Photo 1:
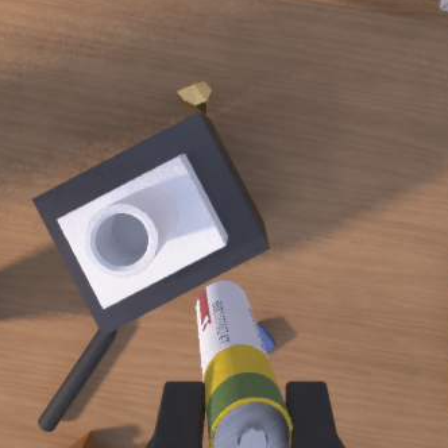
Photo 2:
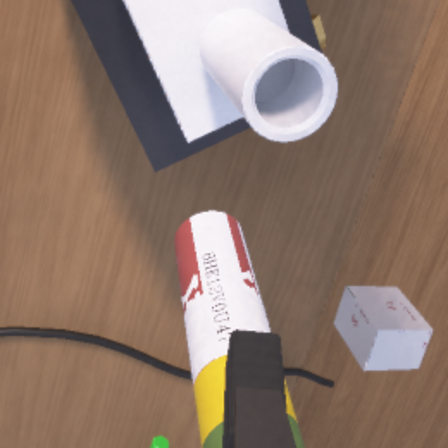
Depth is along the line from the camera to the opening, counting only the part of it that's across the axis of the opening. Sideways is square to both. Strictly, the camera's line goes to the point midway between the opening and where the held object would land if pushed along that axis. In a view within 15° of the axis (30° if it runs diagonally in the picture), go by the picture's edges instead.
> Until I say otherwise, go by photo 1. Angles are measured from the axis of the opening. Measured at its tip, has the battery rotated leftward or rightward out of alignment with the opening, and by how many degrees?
Leftward, 10°
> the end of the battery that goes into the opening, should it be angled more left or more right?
right
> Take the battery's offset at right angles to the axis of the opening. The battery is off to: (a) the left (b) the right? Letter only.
b
